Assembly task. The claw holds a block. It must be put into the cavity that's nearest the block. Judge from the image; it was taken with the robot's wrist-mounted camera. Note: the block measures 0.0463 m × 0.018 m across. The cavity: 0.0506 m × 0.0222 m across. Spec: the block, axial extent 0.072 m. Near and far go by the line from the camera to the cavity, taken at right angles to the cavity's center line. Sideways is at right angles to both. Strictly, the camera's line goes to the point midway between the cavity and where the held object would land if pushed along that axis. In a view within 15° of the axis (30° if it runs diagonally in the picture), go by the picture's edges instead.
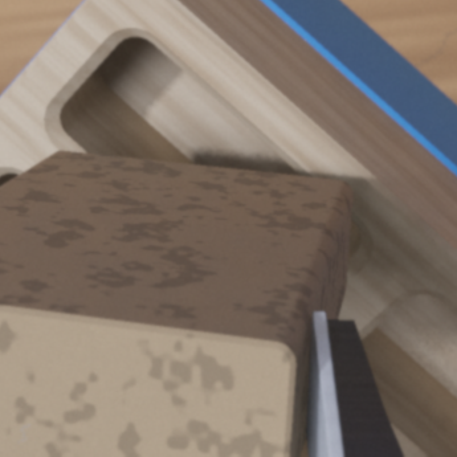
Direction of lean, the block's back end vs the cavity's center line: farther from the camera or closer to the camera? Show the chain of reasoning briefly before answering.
If it were straight, the block would be seen about 28° from end-on
It's seen about 18° from end-on
Its back end leans 28 - 18 = 10° closer to the camera, so its tip points farther from the camera
Answer: Closer
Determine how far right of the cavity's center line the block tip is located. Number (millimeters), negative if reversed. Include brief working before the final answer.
Tip at [195, 223], cavity at [205, 183]
Gap along the axis ≈ 12.8 mm
Pushed straight in, it lands at [211, 188]
Its miss has a component of 7.6 px right
Scale that way ≈ 6.29 px/mm
Offset = 7.6 / 6.29 = 1.2 mm
Answer: 1.2
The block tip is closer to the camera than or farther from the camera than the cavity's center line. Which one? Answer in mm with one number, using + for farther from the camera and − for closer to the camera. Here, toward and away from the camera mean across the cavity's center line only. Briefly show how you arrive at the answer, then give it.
Tip at [195, 223], cavity at [205, 183]
Gap along the axis ≈ 12.8 mm
Pushed straight in, it lands at [211, 188]
Its miss has a component of 2.0 px farther from the camera
Scale that way ≈ 5.65 px/mm
Offset = 2.0 / 5.65 = 0.4 mm
Answer: 0.4
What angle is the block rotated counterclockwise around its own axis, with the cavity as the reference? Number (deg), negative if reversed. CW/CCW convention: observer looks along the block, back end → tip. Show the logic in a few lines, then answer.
Across its tip, its midline runs from [51, 206] to [346, 240]
Matched to the cavity, that would run from [88, 117] to [305, 331]
So it's rolled about 39° counterclockwise
Answer: 39
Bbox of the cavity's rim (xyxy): [46, 29, 370, 330]
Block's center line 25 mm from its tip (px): [158, 269]
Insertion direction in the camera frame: [0.21, -0.26, 0.94]
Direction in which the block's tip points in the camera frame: [0.20, -0.06, 0.98]
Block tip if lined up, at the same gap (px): [189, 217]
